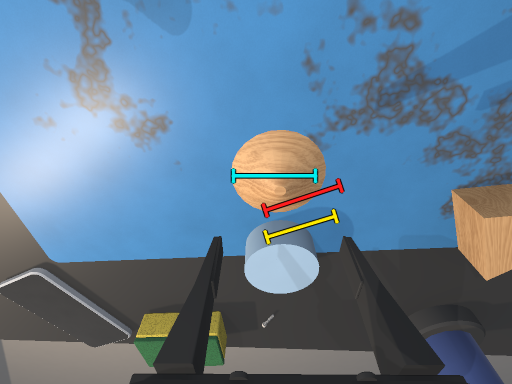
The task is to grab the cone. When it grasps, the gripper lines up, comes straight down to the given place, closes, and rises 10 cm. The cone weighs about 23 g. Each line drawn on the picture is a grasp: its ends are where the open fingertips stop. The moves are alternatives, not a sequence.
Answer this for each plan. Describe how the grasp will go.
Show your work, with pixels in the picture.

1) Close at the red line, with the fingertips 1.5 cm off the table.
Open fingertips: [265, 210] and [340, 185]
Way in: clear.
The fingers overlap it by 0.2 cm from their tips.
They meet a corner or a slope.
That's too steep for friction to hold.
Answer: It slips out as the fingers close.

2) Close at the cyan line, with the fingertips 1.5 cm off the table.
Open fingertips: [233, 175] and [315, 175]
Way in: clear.
The fingers overlap it by 0.8 cm from their tips.
They meet a corner or a slope.
That's too steep for friction to hold.
Answer: It slips out of the fingers as they lift.
